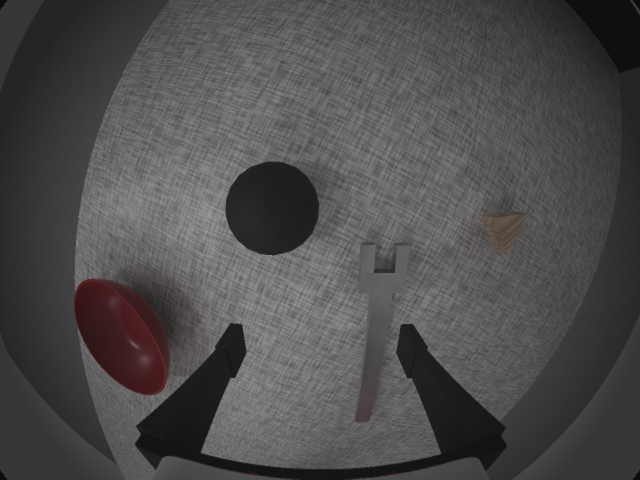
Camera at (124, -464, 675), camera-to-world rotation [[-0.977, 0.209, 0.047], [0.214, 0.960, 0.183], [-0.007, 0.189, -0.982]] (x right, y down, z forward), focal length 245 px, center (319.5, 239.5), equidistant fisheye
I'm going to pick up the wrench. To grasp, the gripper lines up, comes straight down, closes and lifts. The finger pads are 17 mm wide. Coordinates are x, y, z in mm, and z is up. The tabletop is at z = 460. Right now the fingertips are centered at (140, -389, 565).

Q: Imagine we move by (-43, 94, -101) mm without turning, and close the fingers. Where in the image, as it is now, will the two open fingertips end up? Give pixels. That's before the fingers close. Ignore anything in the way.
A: (340, 351) and (416, 346)

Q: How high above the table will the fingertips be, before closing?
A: 3 mm

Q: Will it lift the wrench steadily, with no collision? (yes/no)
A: yes
